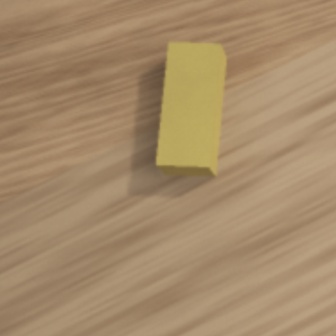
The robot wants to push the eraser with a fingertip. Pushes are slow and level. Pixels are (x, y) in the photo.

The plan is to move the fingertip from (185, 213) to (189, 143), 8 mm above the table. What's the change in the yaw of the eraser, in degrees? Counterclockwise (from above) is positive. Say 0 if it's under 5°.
0
